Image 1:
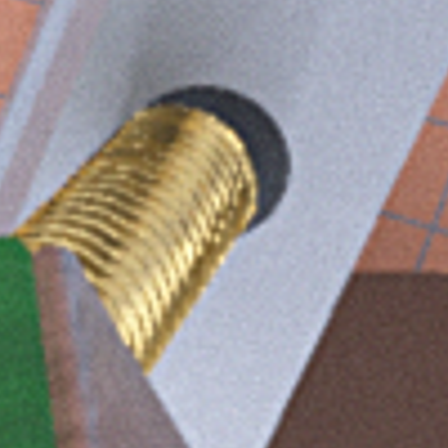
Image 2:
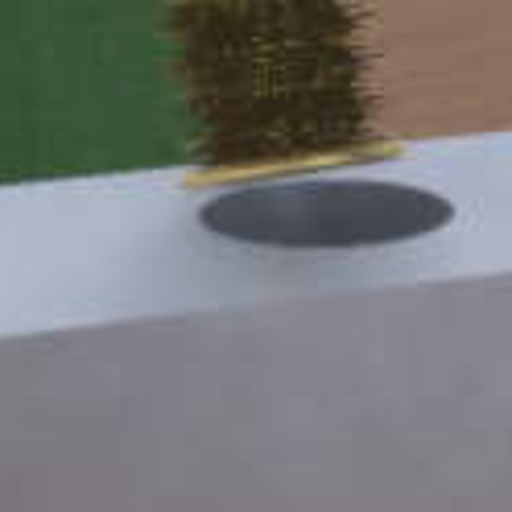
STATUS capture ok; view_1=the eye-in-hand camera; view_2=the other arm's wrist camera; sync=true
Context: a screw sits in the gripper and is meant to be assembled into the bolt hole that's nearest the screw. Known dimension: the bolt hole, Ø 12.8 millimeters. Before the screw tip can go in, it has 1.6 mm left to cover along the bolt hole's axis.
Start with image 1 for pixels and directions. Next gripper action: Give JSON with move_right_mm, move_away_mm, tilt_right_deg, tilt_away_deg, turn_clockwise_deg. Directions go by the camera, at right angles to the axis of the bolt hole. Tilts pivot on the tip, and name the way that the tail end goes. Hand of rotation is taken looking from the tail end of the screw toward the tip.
{"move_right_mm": 1.8, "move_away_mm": -0.5, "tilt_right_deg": 15, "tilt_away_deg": 3, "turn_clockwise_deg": 0}
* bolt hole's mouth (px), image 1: [204, 164]
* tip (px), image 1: [180, 178]
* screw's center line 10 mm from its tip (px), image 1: [140, 227]
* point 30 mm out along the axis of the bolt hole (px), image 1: [203, 378]
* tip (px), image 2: [293, 175]
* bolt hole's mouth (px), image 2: [327, 212]
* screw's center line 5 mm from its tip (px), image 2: [273, 69]
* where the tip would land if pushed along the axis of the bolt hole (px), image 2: [296, 207]
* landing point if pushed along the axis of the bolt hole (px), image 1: [180, 169]

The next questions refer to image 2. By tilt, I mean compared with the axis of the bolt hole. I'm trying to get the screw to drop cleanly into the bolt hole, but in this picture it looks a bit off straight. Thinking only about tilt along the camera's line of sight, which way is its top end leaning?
Away from the camera

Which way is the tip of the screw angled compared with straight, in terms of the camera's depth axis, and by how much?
Toward the camera, 14°
